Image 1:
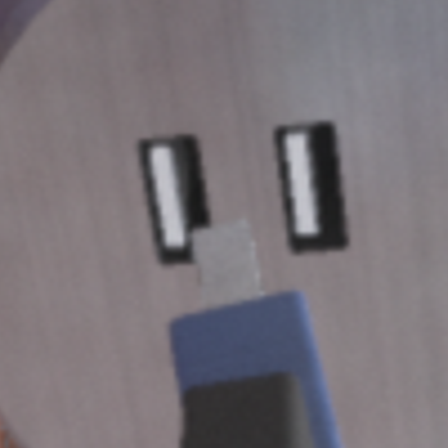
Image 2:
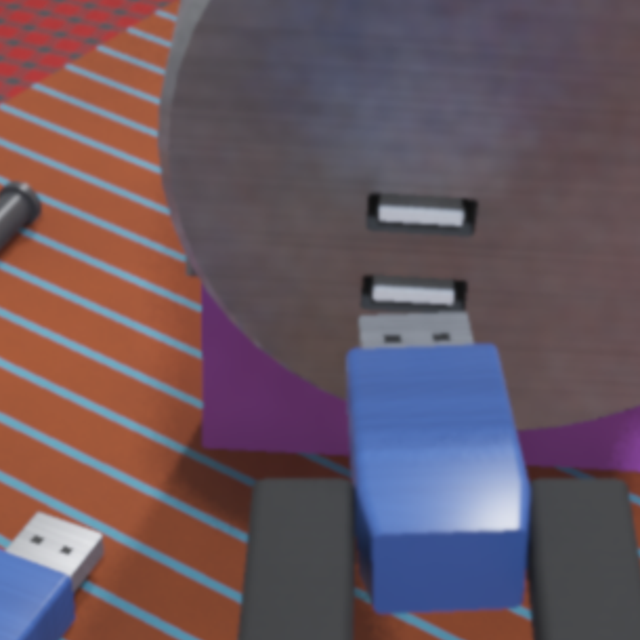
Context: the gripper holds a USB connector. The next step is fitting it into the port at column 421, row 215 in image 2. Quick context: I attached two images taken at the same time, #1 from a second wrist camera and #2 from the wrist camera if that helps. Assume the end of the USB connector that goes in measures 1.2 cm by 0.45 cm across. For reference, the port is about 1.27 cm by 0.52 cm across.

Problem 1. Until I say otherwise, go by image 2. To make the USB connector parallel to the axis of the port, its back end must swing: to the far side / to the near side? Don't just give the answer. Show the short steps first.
If it were straight, the USB connector would be seen about 37° from end-on
It's seen about 29° from end-on
Its back end leans 37 - 29 = 8° to the near side, so its tip points to the far side
So: far side

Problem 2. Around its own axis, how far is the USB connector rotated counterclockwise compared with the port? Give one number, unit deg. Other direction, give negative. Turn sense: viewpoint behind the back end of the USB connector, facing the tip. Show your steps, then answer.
Across its tip, its midline runs from (359, 332) to (466, 328)
Matched to the port, that would run from (359, 329) to (466, 332)
So it's rolled about 4° counterclockwise
So: 4

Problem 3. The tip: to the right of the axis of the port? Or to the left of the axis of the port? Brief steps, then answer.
Tip at (413, 330), port at (421, 215)
Gap along the axis ≈ 13.9 mm
Pushed straight in, it lands at (412, 258)
Its miss has a component of 9.9 px left
Scale that way ≈ 8.56 px/mm
Offset = 9.9 / 8.56 = 1.2 mm
So: left

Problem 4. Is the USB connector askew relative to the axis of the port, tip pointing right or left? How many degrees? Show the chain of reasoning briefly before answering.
Tip at (413, 330)
30 mm back along its center line: (435, 483)
If it were straight, that would be at (415, 518)
The difference has a component of 21.4 px right
At about 10.33 px/mm, that's 21.4 / 10.33 = 2.1 mm
Its back end leans asin(2.1 / 30) = 4° that way, so its tip points left
So: left, 4°

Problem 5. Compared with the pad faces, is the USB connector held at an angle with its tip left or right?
left

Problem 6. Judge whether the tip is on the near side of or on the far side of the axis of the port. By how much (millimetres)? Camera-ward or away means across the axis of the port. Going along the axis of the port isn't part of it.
far side, 6.1 mm

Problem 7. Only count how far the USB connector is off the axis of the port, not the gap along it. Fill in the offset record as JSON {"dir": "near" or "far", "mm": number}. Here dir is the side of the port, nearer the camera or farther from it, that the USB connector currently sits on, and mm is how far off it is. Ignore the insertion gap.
{"dir": "far", "mm": 6.1}
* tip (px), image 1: (232, 284)
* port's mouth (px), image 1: (311, 189)
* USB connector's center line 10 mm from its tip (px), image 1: (249, 362)
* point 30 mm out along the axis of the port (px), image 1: (310, 408)
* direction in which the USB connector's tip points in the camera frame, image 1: [-0.12, -0.66, 0.74]
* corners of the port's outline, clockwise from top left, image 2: (367, 192), (478, 199), (474, 237), (365, 230)
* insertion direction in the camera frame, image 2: [0.00, -0.66, 0.75]
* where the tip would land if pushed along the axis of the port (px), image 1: (237, 189)

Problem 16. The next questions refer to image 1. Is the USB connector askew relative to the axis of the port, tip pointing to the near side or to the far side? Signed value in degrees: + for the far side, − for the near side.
-2
